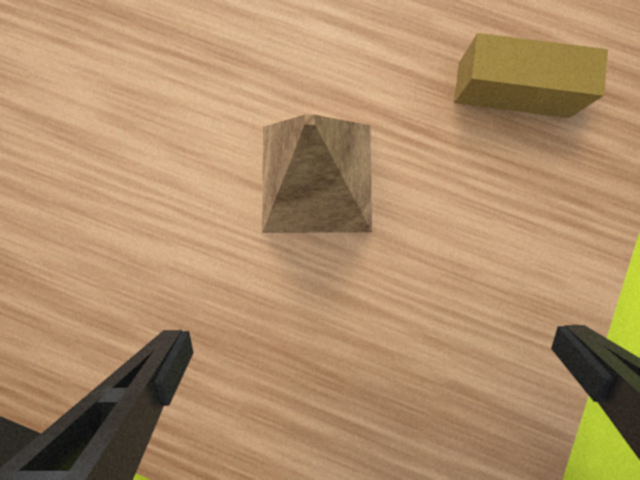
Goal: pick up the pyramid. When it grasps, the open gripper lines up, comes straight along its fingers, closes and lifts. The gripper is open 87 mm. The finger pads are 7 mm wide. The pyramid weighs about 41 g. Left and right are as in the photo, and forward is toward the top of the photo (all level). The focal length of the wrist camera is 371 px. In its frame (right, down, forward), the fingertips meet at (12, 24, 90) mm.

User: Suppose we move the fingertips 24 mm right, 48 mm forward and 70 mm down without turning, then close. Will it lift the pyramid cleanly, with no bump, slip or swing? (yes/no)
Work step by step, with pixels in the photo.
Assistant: Open fingertips: (306, 202) and (504, 198)
Their height above the table: 15 mm
Way in: a finger hits the pyramid at (299, 202).
Answer: no

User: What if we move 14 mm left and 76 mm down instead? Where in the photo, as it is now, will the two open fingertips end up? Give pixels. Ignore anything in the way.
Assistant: (222, 310) and (417, 307)

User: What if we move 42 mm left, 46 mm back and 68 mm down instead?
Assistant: (149, 424) and (358, 423)

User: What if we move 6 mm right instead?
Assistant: (216, 341) and (578, 336)

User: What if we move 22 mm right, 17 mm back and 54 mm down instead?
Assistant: (300, 361) and (530, 359)
